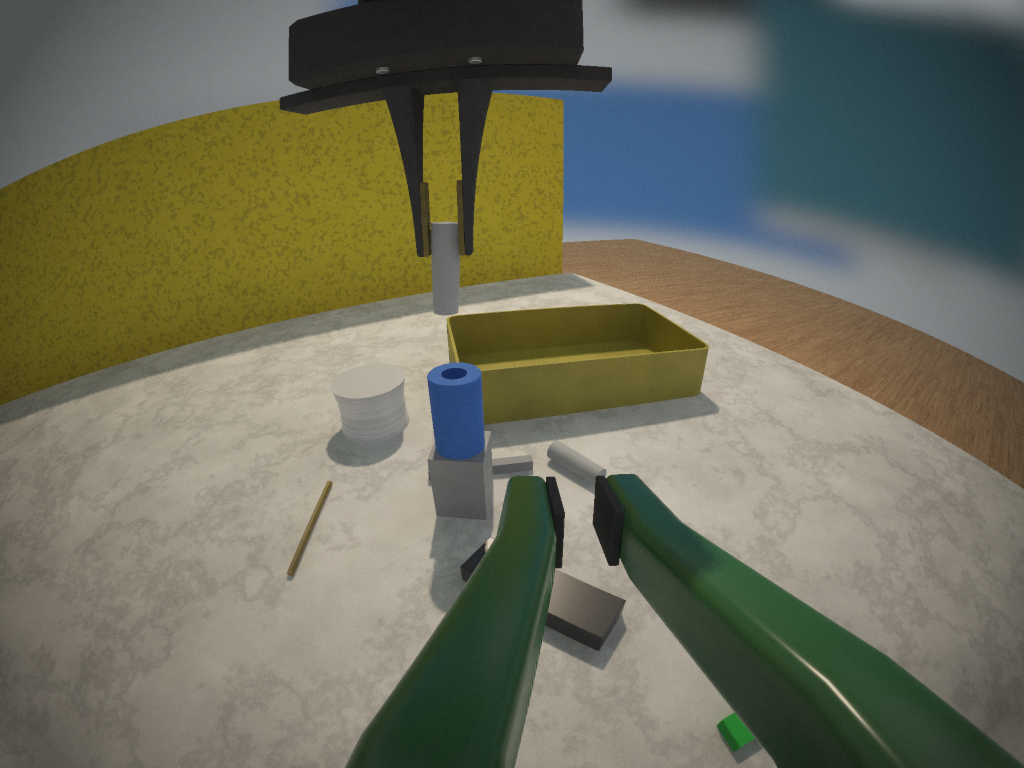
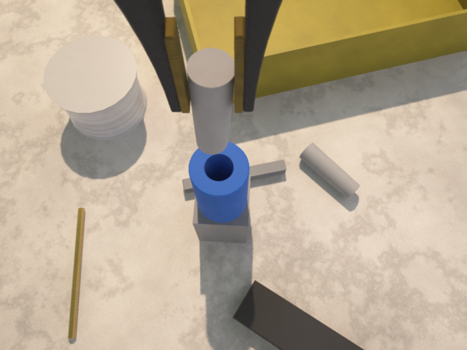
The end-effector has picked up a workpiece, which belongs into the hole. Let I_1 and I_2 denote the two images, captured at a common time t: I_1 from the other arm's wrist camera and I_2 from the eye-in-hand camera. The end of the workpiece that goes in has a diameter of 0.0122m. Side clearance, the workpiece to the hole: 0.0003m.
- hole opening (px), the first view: [454, 373]
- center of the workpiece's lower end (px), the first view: [445, 311]
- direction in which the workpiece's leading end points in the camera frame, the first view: [-0.04, 0.90, 0.43]
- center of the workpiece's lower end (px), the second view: [212, 140]
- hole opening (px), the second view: [218, 167]
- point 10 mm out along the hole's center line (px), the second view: [217, 157]
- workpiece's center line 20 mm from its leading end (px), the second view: [211, 109]
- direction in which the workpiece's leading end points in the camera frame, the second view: [-0.04, 0.40, 0.91]
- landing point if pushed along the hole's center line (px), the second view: [216, 174]
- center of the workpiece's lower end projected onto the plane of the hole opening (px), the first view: [450, 376]

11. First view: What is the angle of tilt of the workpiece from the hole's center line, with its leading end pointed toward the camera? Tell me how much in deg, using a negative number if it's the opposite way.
1

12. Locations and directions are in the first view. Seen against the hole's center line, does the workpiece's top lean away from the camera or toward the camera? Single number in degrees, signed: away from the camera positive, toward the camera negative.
1

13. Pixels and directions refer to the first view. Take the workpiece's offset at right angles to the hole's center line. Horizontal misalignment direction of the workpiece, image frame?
left

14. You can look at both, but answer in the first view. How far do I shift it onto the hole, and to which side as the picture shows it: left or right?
1.6 mm to the right

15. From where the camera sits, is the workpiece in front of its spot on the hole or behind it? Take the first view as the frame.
in front

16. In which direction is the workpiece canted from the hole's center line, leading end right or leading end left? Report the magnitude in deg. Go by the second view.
3° left

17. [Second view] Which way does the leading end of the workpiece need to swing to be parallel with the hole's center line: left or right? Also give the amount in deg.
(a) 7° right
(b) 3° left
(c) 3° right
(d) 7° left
c
